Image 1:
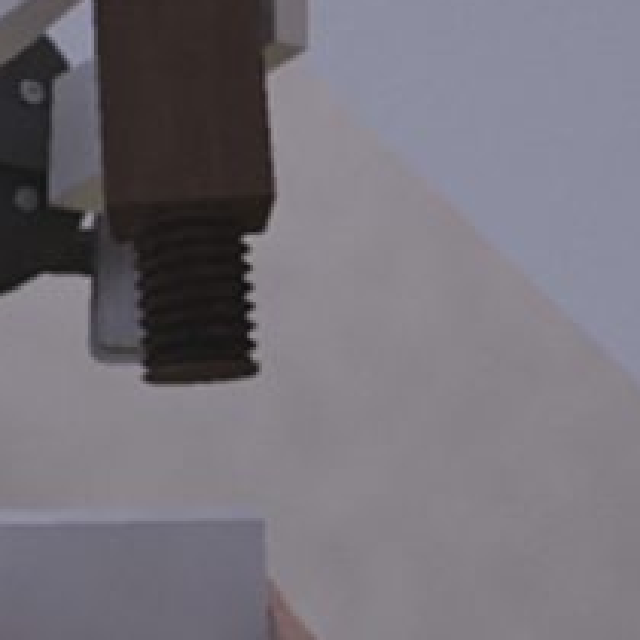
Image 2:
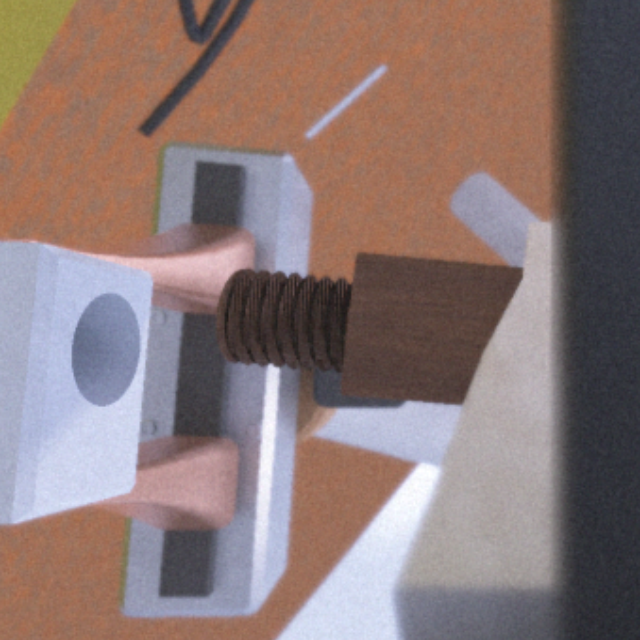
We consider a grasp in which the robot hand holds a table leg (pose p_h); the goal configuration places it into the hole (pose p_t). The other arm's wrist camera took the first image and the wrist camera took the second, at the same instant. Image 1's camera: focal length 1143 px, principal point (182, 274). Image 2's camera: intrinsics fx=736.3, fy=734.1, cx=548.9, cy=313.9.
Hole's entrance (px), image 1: (154, 508)
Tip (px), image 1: (201, 378)
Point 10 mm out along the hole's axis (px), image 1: (153, 431)
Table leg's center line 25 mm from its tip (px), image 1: (187, 192)
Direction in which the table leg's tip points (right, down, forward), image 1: [0.07, 0.98, -0.19]
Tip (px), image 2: (236, 315)
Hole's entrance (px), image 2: (108, 349)
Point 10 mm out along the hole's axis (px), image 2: (173, 352)
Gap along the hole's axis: 1.62 cm
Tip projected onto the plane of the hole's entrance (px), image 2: (136, 311)
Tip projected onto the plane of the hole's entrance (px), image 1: (204, 506)
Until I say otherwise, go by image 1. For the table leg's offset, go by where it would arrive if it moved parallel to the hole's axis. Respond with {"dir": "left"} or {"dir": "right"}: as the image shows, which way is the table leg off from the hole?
{"dir": "right"}
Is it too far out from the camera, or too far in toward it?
Too far in toward the camera, 6.7 mm.
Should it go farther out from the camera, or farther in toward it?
Farther out from the camera, 6.7 mm.
